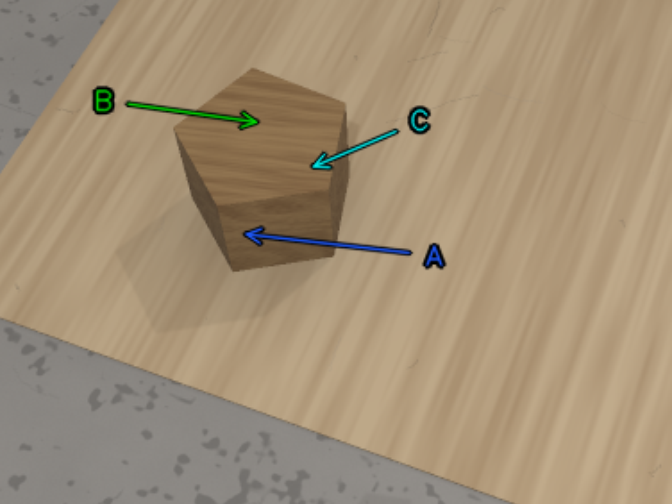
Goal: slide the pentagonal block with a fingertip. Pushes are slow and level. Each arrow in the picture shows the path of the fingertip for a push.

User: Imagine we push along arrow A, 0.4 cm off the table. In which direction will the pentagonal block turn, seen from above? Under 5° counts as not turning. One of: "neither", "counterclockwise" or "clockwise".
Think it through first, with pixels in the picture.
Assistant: The push goes from (409, 252) to (246, 234).
In the picture, it goes mostly left.
The center of mass is at (269, 173). Projected to the push's height, it's at (273, 199).
The push's line passes below the center of mass.
Pushing left, below the center of mass, turns it clockwise.
Answer: clockwise
